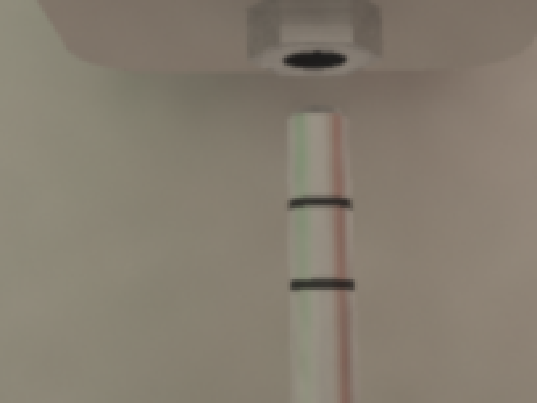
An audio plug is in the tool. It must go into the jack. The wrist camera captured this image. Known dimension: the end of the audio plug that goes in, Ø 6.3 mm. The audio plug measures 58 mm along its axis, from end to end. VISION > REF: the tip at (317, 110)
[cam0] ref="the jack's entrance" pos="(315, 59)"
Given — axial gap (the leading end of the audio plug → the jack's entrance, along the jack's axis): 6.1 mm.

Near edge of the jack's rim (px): (314, 50)
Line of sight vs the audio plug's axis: 78°
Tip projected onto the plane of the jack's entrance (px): (315, 53)
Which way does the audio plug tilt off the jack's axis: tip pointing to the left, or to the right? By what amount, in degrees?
0°
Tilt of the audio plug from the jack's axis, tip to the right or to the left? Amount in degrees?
0°
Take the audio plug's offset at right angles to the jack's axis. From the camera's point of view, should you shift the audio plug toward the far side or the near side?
The far side
